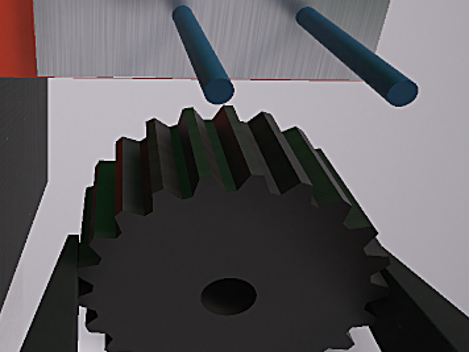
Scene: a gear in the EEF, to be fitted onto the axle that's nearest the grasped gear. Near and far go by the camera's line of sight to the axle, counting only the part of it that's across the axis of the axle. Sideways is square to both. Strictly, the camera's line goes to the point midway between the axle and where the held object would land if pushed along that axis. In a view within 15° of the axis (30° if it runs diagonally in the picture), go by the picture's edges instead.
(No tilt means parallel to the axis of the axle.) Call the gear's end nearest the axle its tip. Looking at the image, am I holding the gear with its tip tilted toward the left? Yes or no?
No
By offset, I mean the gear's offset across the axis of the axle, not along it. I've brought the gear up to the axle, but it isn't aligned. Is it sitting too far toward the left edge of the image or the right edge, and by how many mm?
The left edge, 12.9 mm
